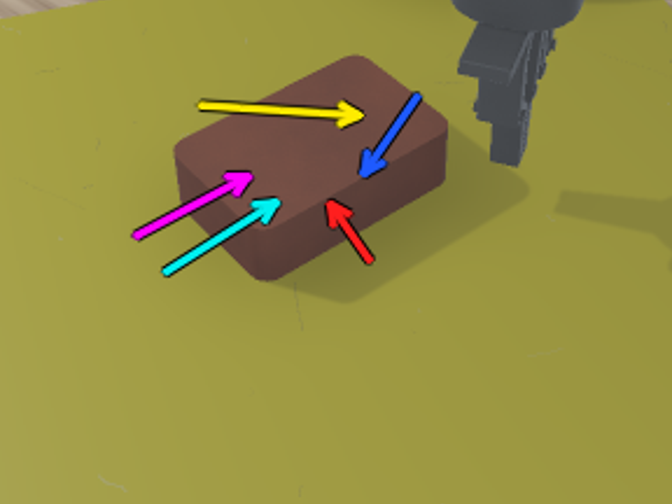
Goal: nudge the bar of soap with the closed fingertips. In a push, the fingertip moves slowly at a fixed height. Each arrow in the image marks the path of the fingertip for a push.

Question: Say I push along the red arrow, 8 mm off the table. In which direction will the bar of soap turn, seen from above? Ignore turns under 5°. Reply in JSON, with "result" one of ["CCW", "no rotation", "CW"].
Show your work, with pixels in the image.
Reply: The push goes from (369, 260) to (330, 204).
In the image, it goes mostly up.
The center of mass is at (312, 163). Projected to the push's height, it's at (313, 174).
The push's line passes through the center of mass.
Pushing up, through the center of mass, slides it with almost no turn.
Answer: {"result": "no rotation"}
